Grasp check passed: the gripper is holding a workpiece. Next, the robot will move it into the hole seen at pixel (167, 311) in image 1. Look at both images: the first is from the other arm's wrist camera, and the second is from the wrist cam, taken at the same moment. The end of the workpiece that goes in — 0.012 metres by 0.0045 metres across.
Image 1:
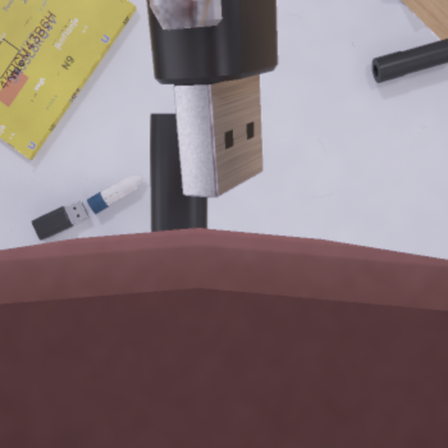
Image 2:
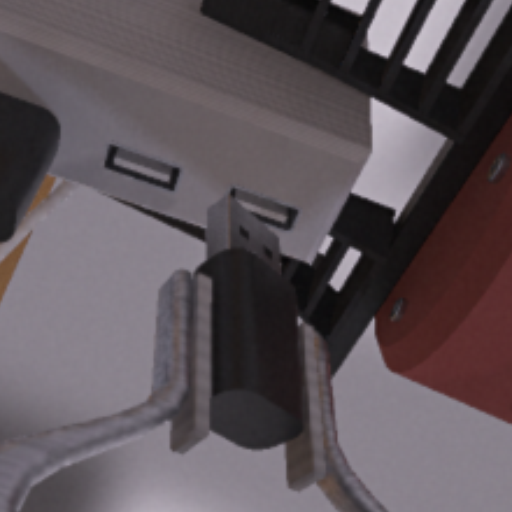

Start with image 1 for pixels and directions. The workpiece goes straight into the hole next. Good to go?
Not yet. Swing the workpiece's rear end 5° right and 8° away from the camera, pivoting on its tip. Turn it 31° counterclockwise, as seen from its rear end. Shift the workpiece 6.7 mm left and 4.0 mm towards the camera. Then slide it straight in.
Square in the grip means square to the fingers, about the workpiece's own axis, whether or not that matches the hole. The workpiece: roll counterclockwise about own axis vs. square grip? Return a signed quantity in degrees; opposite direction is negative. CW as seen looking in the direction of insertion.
-13
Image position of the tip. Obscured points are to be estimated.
(225, 183)
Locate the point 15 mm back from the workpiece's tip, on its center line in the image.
(216, 47)
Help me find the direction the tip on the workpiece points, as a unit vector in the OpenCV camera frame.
[0.08, 0.92, 0.38]
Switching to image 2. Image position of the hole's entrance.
(261, 209)
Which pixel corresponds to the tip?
(243, 223)
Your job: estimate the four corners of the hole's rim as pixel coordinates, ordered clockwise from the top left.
(231, 186), (299, 210), (289, 231), (223, 208)
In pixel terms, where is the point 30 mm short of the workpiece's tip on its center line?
(247, 387)
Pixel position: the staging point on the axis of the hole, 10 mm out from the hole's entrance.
(256, 245)
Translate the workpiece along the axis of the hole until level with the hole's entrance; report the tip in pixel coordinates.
(252, 170)
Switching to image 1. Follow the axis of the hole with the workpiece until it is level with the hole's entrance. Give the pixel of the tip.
(223, 302)
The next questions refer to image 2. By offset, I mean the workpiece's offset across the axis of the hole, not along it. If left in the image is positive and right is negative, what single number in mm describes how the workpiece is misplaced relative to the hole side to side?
+2.5 mm
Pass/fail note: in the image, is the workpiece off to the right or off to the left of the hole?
Off to the left
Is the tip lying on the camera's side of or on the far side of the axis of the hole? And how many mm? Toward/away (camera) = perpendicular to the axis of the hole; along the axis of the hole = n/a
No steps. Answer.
Camera's side, 7.3 mm
